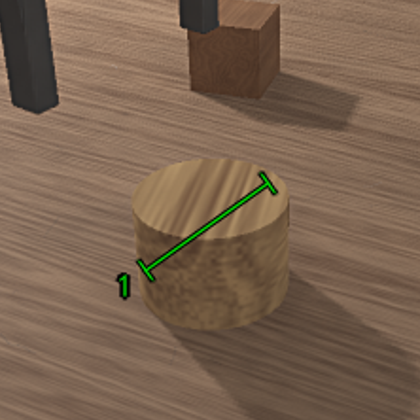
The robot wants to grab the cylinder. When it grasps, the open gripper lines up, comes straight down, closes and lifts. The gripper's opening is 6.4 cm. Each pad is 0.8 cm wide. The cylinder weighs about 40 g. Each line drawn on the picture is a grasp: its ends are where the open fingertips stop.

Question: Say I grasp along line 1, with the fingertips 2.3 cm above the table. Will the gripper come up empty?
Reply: No.
